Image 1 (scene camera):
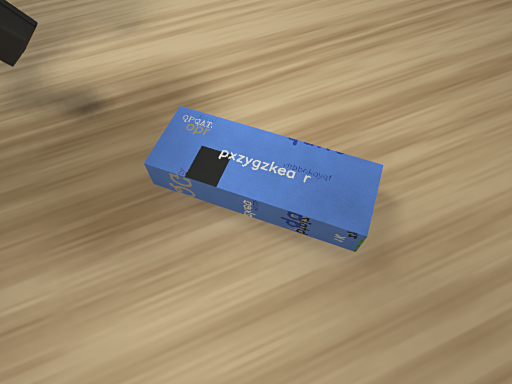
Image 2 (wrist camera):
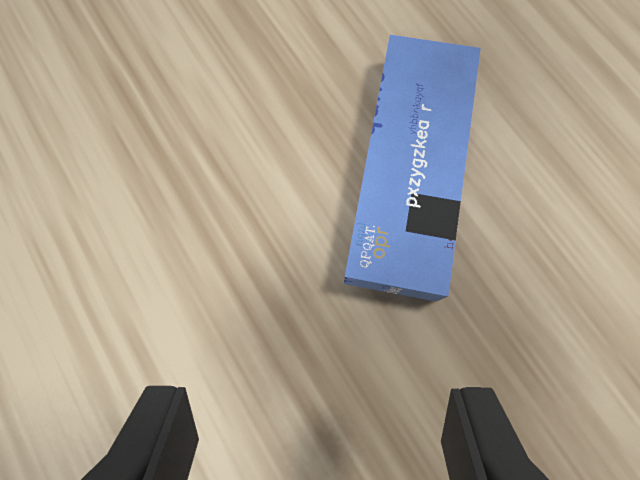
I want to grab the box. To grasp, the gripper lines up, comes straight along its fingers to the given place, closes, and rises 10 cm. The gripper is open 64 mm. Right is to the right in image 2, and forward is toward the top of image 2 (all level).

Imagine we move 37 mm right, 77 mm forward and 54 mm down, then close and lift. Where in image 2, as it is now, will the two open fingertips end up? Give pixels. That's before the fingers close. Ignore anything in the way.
(335, 197) and (491, 196)

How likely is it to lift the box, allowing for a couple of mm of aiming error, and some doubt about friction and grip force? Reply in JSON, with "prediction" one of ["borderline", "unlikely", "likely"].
{"prediction": "likely"}

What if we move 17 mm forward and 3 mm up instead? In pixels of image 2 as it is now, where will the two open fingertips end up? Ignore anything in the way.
(193, 344) and (443, 345)

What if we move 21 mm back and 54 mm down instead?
(235, 454) and (412, 455)
